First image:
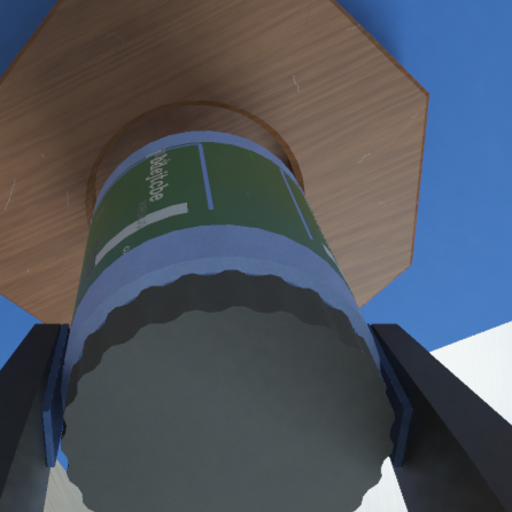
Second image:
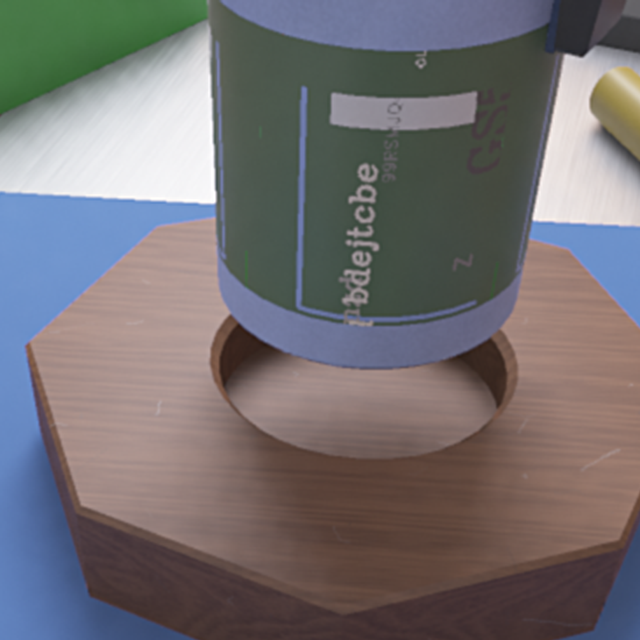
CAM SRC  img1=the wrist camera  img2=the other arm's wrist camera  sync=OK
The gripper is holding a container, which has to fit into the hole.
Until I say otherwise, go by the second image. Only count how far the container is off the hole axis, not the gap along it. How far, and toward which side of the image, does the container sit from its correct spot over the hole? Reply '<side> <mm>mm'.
left 0.7mm
